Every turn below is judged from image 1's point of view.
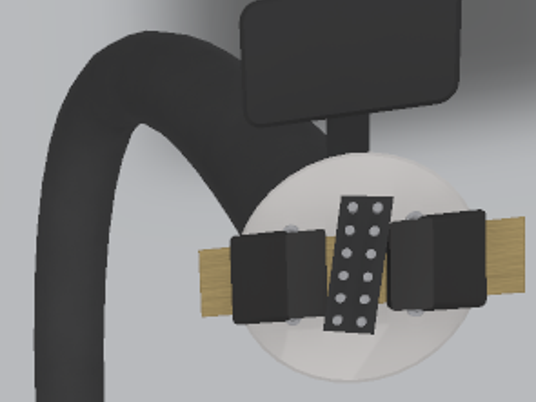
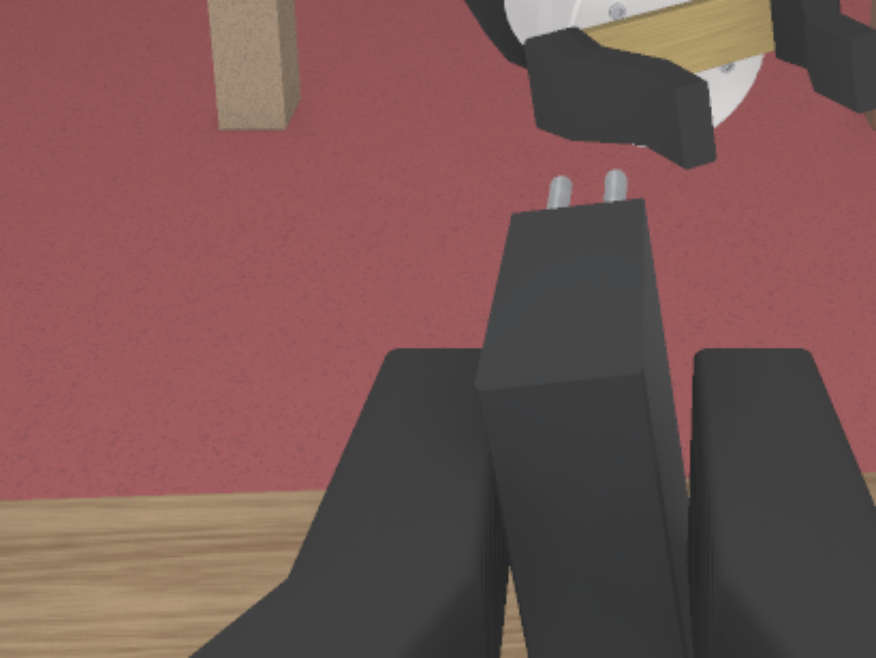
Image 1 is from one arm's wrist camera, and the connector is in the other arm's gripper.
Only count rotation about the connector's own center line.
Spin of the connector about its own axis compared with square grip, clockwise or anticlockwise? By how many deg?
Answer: clockwise, 9°
